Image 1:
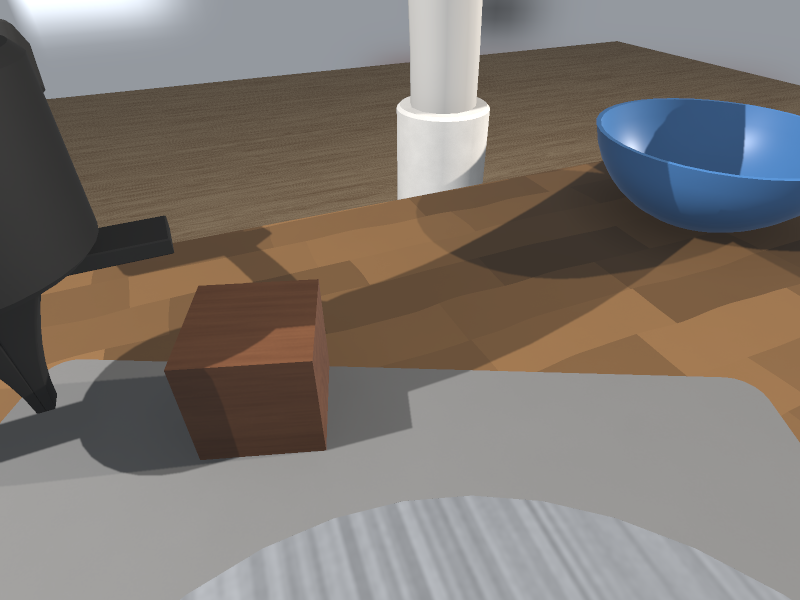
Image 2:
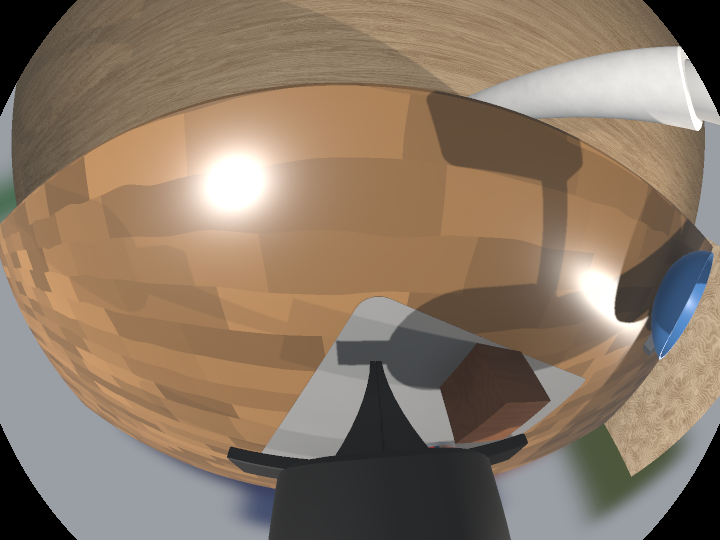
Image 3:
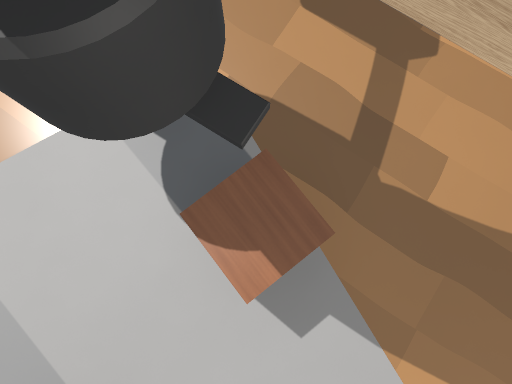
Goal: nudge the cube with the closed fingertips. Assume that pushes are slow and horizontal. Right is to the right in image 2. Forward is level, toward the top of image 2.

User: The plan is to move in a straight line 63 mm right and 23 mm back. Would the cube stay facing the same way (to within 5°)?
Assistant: Yes.

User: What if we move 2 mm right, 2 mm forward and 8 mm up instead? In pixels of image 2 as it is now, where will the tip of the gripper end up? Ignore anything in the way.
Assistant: [380, 373]
